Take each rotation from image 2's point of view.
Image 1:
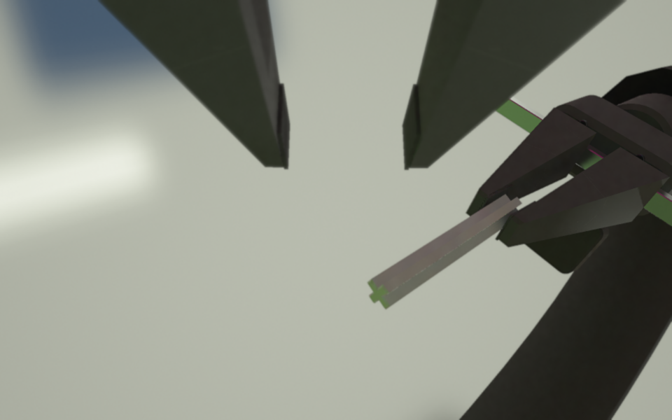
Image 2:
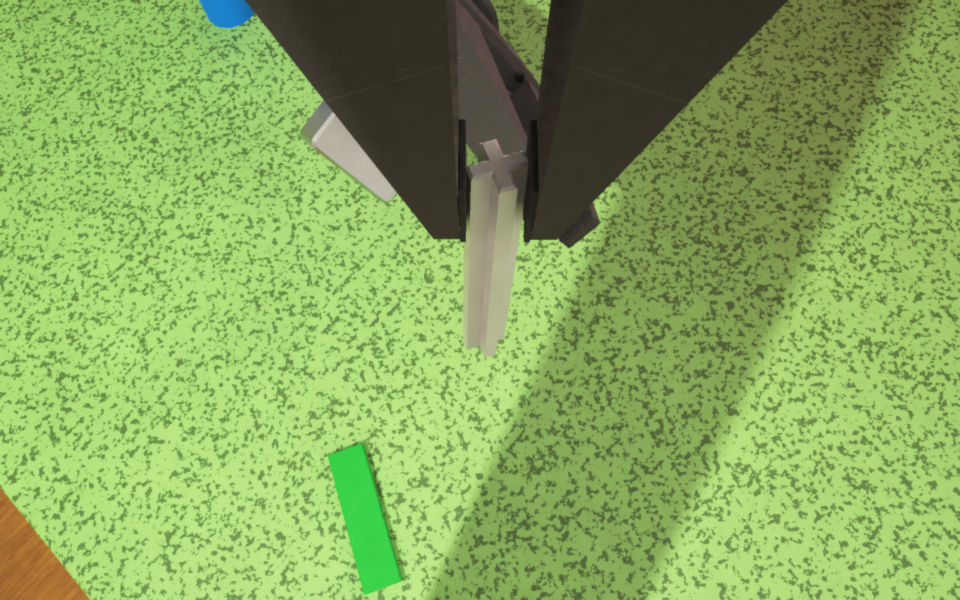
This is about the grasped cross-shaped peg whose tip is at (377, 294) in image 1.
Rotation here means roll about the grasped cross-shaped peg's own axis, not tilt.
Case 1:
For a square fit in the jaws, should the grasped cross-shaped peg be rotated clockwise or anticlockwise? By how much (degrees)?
19° clockwise
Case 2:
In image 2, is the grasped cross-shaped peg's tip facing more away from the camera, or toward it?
away
